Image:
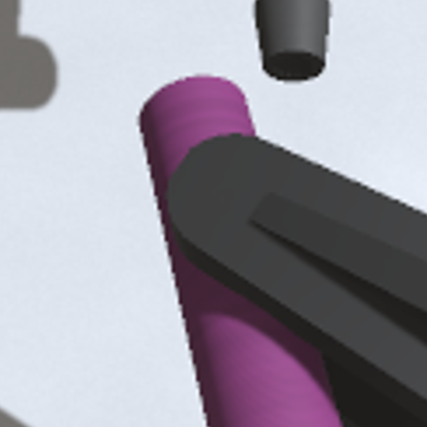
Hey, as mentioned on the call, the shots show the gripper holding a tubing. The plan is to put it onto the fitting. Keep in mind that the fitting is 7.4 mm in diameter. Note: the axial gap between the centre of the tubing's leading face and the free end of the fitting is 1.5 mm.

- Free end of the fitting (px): (293, 66)
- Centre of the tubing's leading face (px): (192, 109)
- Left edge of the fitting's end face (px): (262, 66)
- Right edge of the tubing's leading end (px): (245, 100)
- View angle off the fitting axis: 60 deg
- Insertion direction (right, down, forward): [0.02, -0.82, 0.57]
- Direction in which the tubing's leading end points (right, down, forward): [-0.18, -0.69, 0.70]
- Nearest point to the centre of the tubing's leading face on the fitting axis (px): (294, 80)
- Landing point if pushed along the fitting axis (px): (192, 96)
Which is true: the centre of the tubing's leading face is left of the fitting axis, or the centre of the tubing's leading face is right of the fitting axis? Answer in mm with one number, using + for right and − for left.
-10
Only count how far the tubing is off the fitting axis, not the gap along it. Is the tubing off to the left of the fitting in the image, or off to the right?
It's off to the left.
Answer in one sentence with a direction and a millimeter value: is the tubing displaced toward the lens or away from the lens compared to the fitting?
It is displaced 6 mm away from the lens.
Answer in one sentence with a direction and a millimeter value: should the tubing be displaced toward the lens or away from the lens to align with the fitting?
It should be displaced 6 mm toward the lens.
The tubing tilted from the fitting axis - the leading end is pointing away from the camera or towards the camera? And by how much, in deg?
10 deg away
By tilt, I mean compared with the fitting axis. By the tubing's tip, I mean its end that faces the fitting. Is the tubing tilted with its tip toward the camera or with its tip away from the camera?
It's tilted 10° with its tip away from the camera.
